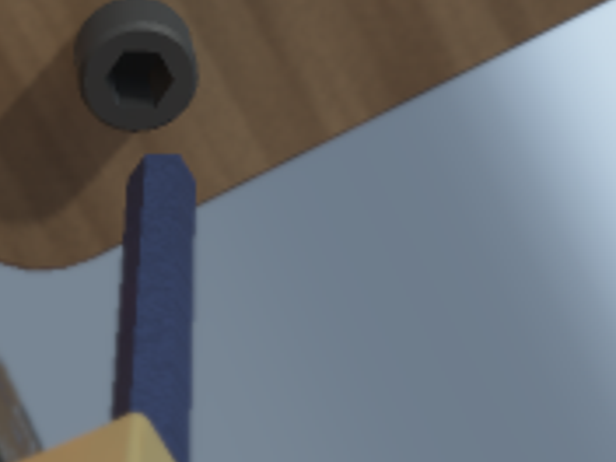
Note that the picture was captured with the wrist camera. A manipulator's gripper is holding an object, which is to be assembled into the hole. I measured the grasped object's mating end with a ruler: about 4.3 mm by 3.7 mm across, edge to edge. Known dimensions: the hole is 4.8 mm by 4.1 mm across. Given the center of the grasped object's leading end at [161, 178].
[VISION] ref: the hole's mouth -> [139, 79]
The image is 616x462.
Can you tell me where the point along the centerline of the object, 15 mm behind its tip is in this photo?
[155, 318]
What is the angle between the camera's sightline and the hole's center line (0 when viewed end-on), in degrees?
26 degrees
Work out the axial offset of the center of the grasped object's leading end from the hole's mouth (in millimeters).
11.5 mm
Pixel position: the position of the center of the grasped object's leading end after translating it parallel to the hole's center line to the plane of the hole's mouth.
[144, 96]
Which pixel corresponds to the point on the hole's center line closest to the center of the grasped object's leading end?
[156, 160]
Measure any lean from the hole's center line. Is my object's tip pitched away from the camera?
No.
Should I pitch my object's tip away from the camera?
Yes.
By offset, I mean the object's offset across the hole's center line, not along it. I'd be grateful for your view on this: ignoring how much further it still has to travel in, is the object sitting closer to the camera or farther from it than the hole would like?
farther
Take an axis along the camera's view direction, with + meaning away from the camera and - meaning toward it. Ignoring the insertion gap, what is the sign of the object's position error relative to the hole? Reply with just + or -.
+
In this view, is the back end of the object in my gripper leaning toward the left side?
Yes
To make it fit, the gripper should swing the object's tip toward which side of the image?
Left
